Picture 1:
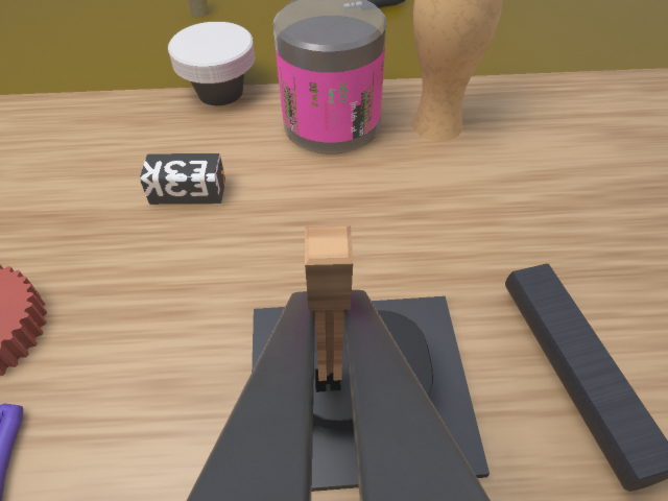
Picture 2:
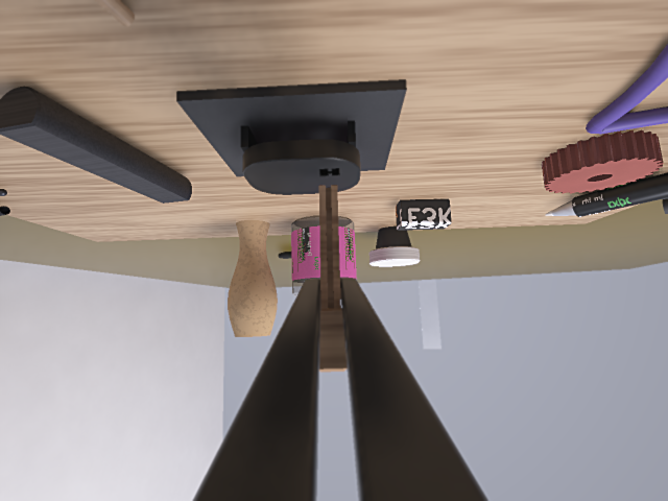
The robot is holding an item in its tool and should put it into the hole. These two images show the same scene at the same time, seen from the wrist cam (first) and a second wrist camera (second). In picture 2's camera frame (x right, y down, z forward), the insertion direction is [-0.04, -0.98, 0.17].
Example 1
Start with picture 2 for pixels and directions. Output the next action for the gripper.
Tilt the item's back end 5° farther from the camera, pivoting on its tip. Twist it 2° counterclockwise, as seen from its back end. Shift the item 0.8 mm right. Then push it straight in.
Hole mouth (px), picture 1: (327,379)
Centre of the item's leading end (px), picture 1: (329,370)
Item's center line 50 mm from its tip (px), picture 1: (328,292)
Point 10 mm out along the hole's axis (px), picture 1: (327,365)
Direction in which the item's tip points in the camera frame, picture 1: [0.00, 0.57, 0.82]
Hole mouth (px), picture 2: (329,172)
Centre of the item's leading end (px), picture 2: (328,188)
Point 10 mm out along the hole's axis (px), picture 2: (330,195)
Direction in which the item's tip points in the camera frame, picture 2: [-0.03, -0.97, 0.25]
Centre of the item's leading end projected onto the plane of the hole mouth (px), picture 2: (327,172)
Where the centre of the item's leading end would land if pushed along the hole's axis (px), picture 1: (330,379)
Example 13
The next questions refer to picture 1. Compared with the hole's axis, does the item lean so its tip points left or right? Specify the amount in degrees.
Left, 1°
